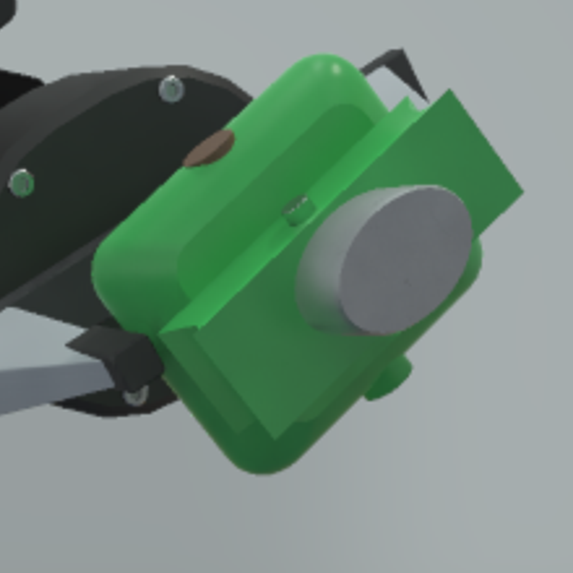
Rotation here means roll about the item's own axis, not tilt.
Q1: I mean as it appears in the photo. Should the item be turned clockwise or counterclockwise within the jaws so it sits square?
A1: Clockwise
